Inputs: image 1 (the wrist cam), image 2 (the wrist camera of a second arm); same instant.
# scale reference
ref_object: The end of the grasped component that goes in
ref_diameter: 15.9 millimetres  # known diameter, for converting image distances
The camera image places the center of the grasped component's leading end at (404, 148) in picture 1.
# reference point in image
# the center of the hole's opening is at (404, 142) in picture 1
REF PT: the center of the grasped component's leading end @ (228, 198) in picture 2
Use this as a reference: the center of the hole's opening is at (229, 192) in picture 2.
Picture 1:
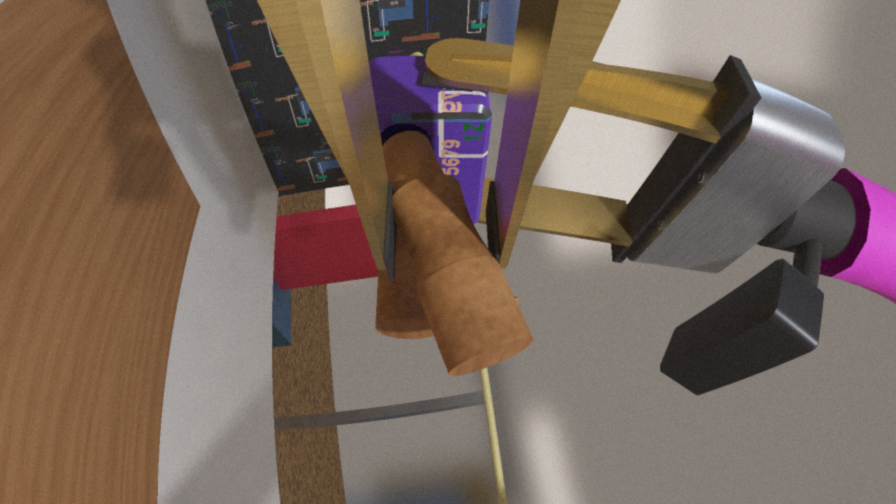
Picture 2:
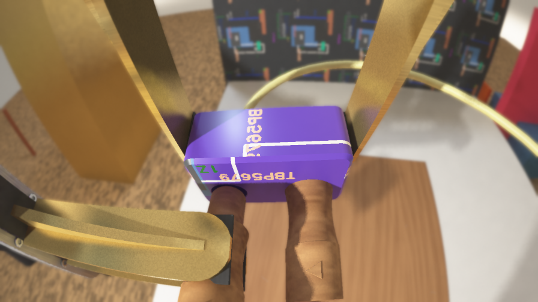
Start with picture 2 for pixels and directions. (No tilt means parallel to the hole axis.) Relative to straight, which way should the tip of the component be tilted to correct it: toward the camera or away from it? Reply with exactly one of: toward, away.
toward
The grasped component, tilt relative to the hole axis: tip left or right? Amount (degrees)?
right, 4 degrees
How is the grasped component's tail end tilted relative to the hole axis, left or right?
left
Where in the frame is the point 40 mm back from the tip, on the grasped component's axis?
(214, 278)
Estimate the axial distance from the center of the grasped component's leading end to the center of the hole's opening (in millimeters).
2.7 mm
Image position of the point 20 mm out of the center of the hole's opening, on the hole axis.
(225, 235)
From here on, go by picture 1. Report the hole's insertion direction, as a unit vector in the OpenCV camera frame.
[-0.02, -0.88, 0.47]
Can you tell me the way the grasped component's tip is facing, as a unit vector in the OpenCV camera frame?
[-0.35, -0.84, 0.42]
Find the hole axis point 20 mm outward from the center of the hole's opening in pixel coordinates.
(401, 194)
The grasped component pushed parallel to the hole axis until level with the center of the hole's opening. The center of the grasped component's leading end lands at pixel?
(404, 142)
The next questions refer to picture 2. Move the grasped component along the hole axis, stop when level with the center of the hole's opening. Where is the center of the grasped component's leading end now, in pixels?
(229, 193)
